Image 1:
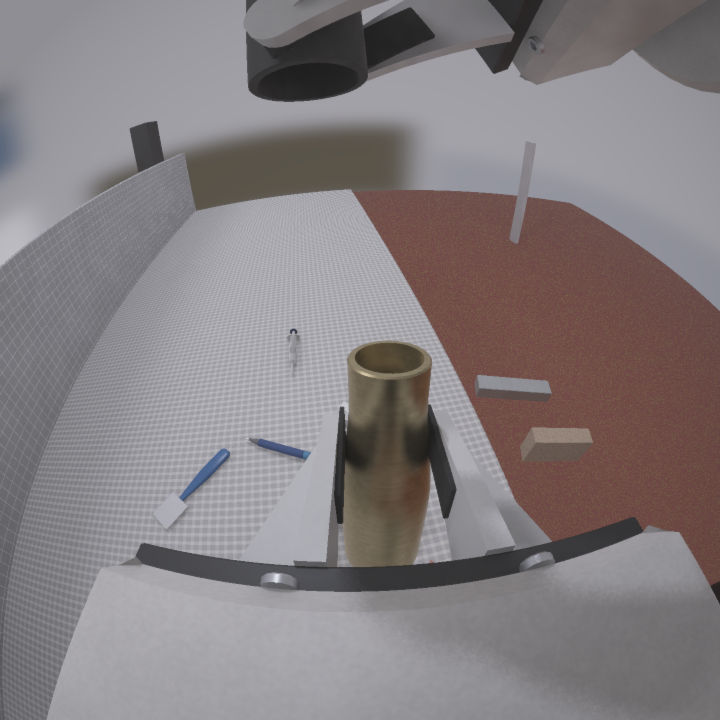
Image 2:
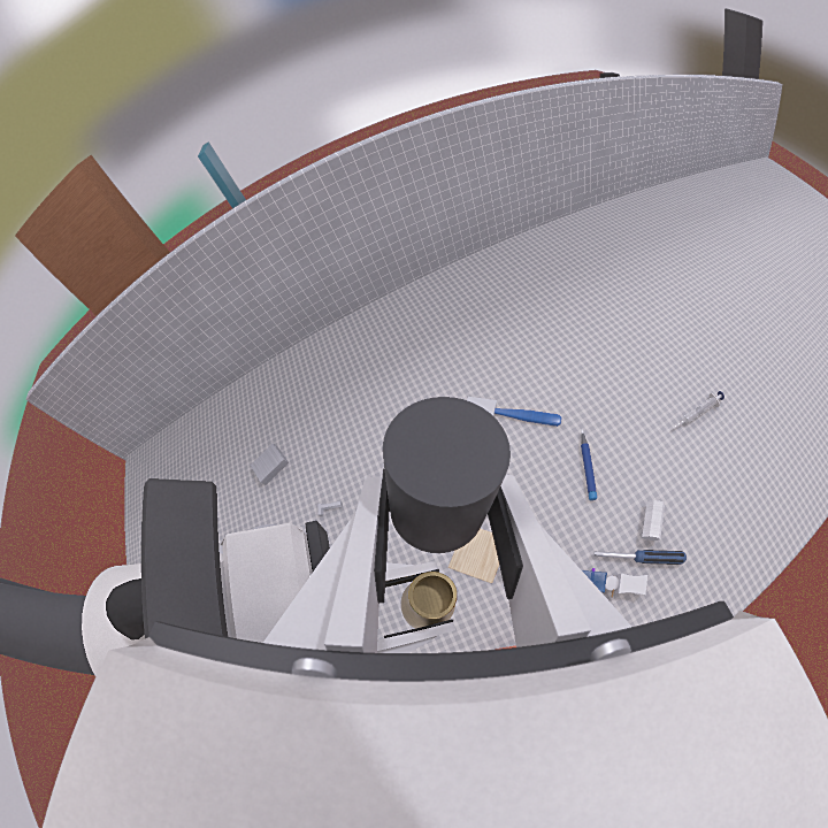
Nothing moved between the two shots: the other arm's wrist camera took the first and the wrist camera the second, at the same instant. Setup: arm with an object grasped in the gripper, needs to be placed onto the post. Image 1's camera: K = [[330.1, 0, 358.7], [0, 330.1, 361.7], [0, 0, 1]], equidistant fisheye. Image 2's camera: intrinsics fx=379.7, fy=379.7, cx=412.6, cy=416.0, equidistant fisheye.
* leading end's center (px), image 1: [308, 83]
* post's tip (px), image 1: [389, 356]
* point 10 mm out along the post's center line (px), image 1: [390, 311]
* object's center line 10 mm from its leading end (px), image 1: [305, 42]
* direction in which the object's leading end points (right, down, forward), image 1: [0.08, 0.89, 0.44]
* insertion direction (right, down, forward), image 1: [0.02, 0.89, 0.45]
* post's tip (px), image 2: [432, 594]
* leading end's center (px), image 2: [437, 508]
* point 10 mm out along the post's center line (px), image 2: [434, 592]
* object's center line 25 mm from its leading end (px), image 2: [445, 455]
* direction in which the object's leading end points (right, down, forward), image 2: [0.00, 0.59, 0.81]
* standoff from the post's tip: 56.2 mm
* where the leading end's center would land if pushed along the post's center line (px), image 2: [427, 556]
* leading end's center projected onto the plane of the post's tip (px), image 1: [320, 354]
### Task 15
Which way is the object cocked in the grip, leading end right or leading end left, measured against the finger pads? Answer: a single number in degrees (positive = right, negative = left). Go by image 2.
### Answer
0
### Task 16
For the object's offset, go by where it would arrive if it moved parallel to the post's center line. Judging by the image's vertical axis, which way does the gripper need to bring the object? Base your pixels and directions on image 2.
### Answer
Down
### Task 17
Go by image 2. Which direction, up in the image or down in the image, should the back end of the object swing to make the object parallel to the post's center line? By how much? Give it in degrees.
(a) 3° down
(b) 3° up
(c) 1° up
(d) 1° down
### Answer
a
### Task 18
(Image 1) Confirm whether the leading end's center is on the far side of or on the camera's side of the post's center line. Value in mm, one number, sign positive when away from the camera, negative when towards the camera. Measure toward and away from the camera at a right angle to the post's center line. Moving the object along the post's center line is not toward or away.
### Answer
2.1
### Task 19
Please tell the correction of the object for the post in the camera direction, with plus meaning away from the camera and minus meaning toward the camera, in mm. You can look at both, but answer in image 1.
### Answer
-2.1 mm
